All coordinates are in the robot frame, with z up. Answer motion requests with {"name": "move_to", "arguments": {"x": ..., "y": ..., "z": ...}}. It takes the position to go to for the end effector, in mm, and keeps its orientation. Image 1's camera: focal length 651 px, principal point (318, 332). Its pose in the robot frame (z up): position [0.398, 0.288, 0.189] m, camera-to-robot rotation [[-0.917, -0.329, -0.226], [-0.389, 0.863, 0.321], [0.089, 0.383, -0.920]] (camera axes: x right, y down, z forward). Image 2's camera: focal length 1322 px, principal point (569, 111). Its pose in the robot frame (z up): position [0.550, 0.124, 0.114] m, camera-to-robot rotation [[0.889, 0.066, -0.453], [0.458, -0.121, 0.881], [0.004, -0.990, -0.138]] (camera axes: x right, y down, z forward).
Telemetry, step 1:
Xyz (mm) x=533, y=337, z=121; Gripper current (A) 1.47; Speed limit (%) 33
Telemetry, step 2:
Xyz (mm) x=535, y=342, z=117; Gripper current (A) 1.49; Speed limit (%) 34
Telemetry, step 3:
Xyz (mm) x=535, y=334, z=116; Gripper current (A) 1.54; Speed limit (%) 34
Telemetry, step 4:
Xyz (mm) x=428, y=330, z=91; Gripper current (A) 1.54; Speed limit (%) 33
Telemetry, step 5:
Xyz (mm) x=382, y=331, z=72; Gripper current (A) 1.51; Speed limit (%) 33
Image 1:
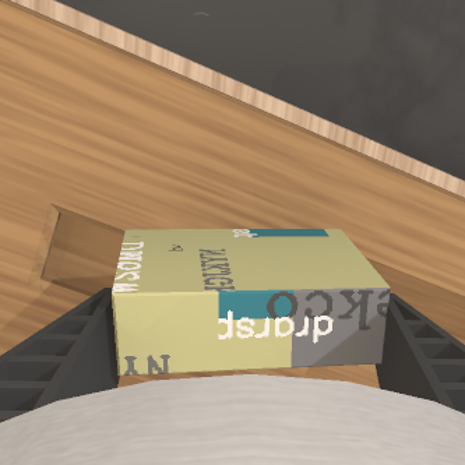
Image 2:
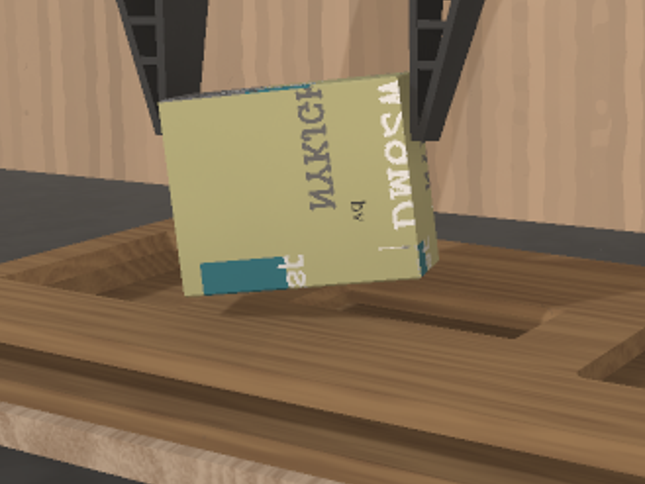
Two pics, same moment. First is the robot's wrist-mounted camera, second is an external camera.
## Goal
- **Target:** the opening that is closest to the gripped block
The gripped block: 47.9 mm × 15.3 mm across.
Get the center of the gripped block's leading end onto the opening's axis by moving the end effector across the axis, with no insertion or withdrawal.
{"name": "move_to", "arguments": {"x": 398, "y": 346, "z": 72}}
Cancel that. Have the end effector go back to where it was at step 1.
{"name": "move_to", "arguments": {"x": 533, "y": 337, "z": 121}}
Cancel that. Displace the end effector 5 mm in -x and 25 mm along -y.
{"name": "move_to", "arguments": {"x": 377, "y": 306, "z": 72}}
